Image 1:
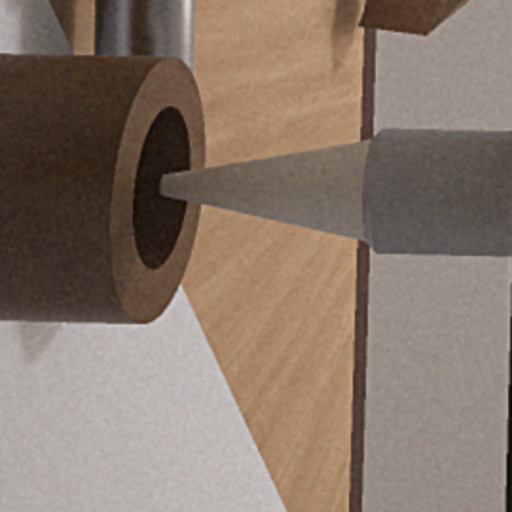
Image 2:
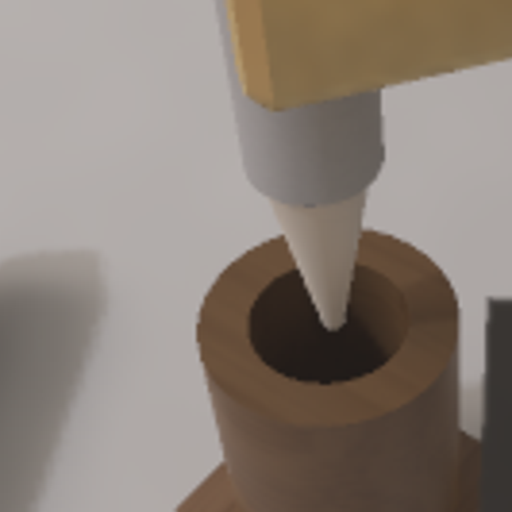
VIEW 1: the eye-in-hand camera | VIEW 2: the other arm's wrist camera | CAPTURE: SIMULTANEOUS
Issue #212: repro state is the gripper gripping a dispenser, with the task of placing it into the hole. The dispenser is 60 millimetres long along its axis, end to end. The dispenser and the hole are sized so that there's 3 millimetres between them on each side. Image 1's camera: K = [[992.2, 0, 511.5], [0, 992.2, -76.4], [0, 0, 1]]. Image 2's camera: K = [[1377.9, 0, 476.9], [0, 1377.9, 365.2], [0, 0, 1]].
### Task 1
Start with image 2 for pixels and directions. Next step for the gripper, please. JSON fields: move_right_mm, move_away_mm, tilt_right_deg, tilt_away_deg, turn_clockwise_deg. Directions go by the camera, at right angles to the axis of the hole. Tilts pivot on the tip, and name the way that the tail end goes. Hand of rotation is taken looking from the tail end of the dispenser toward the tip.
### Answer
{"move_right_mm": -0.4, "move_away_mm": 0.4, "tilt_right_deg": 0, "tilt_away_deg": 0, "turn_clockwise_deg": 0}
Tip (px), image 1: (163, 185)
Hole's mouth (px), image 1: (164, 186)
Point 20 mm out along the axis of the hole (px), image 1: (362, 190)
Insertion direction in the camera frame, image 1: [-1.00, -0.02, 0.01]
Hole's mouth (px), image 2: (328, 320)
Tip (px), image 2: (333, 321)
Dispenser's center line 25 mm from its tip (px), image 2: (310, 128)
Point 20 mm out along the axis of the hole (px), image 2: (311, 171)
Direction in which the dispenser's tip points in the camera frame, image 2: [0.00, 0.63, 0.78]
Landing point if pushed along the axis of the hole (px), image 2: (333, 322)
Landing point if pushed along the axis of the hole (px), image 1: (162, 185)
